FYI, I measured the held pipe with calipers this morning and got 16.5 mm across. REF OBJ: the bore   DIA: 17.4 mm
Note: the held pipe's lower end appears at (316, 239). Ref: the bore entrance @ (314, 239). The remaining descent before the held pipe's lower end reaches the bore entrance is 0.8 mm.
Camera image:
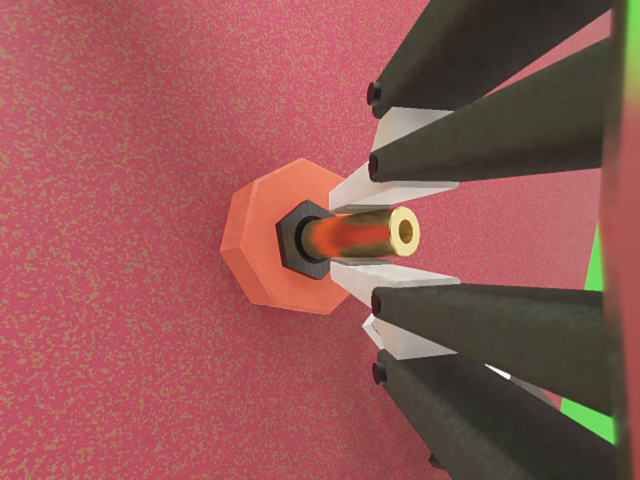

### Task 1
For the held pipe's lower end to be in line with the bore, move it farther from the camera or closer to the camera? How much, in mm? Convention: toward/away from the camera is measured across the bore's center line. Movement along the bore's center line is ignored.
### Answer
closer, 0.4 mm
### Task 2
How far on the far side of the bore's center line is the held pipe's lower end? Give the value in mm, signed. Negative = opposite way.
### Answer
0.4
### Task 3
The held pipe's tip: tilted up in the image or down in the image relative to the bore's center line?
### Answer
up
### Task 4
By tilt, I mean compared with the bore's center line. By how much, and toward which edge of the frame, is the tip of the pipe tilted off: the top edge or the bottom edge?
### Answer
4° toward the top edge
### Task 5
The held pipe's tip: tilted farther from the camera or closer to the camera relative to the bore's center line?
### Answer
closer
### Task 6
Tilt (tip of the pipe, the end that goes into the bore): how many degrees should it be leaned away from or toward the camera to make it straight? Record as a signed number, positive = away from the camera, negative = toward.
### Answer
3°
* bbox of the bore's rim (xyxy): [298, 219, 330, 259]
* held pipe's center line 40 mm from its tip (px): (391, 232)
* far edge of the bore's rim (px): (330, 236)
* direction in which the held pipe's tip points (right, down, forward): [-0.64, 0.05, 0.76]
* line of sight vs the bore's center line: 36°
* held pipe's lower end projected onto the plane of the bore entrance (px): (315, 239)
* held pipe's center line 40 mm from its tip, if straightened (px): (387, 225)
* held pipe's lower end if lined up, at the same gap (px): (315, 239)
